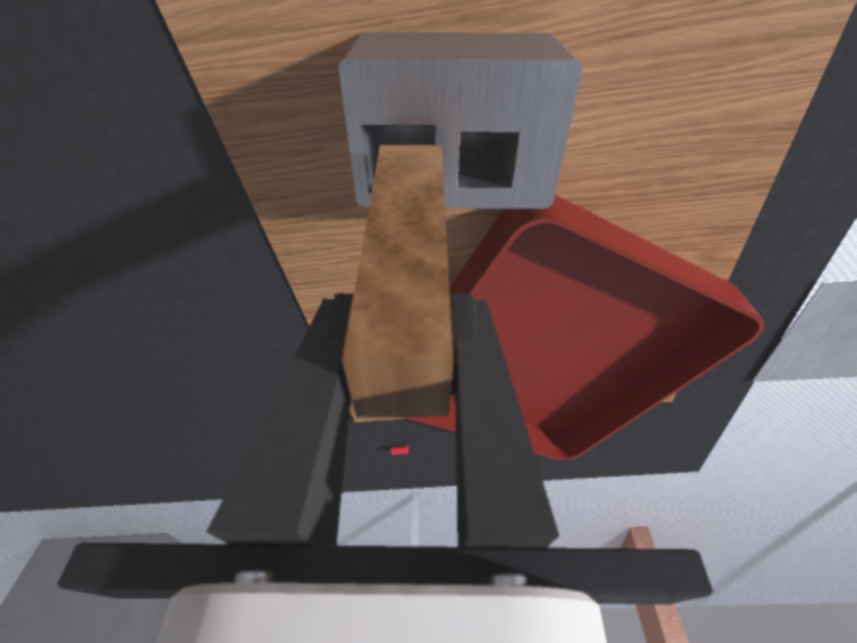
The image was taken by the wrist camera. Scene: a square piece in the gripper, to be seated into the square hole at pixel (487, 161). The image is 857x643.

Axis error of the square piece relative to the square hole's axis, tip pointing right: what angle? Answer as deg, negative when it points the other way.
-1
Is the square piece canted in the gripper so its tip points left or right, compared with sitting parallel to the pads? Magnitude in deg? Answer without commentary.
left, 1 degree
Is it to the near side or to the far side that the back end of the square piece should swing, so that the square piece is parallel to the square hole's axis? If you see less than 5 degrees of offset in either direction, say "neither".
neither
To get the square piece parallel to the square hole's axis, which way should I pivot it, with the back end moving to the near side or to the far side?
near side
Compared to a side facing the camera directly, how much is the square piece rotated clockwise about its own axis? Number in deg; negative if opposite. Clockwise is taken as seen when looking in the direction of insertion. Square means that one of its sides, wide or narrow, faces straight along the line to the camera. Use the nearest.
-5
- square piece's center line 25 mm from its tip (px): (409, 213)
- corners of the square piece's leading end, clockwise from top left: (380, 145), (441, 145), (440, 199), (384, 199)
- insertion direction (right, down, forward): [0.01, -0.69, 0.72]
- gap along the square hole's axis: 8.6 mm
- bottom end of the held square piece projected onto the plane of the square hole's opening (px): (412, 163)
